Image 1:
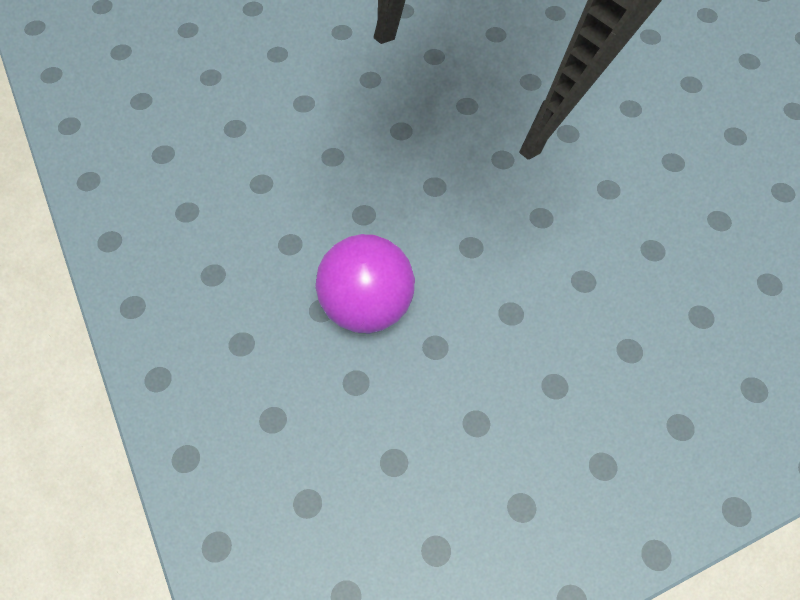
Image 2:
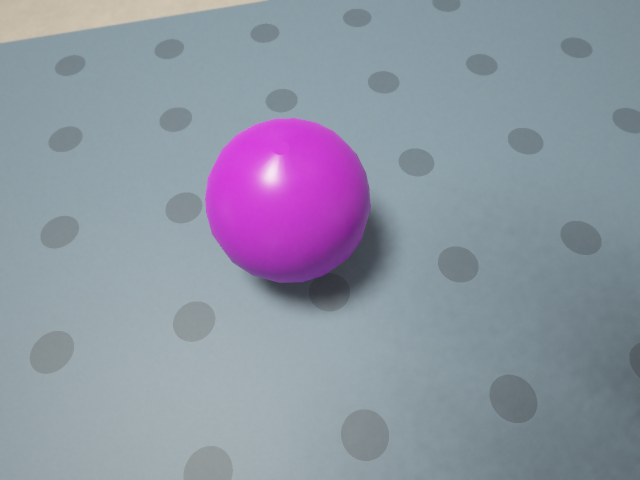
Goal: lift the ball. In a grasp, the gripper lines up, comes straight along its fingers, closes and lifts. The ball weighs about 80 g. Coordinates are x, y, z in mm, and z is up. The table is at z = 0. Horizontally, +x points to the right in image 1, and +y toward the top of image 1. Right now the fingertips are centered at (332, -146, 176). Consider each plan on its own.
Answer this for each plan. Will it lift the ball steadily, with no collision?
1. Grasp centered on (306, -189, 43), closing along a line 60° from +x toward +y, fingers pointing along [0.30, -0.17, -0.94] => No
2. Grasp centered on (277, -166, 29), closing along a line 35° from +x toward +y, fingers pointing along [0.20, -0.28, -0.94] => Yes
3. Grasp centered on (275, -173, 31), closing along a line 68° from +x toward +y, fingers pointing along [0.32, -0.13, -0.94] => Yes
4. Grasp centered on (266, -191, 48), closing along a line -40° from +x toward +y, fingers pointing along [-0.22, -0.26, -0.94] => No
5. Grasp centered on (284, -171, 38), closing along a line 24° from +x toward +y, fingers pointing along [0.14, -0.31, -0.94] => Yes
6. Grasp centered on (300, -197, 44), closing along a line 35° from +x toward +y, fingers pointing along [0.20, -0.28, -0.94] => No
